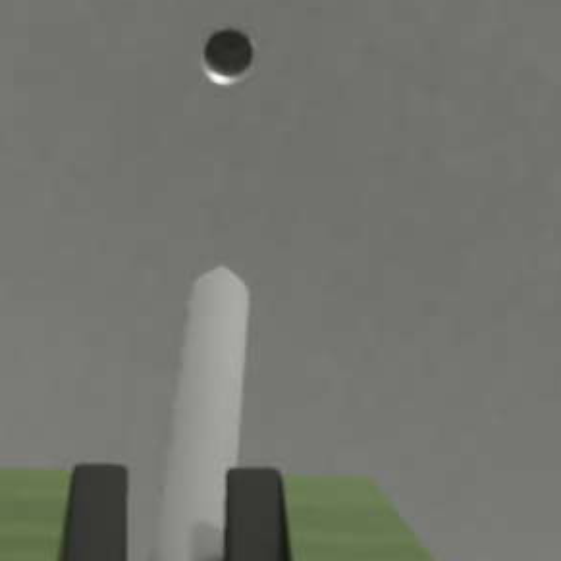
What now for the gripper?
It's lined up and straight, so push it straight in.
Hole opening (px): [228, 54]
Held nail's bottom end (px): [222, 270]
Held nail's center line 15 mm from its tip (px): [208, 397]
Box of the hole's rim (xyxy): [203, 30, 252, 78]
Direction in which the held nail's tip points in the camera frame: [0.08, -0.37, 0.92]
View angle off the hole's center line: 14°
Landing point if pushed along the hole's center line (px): [227, 54]
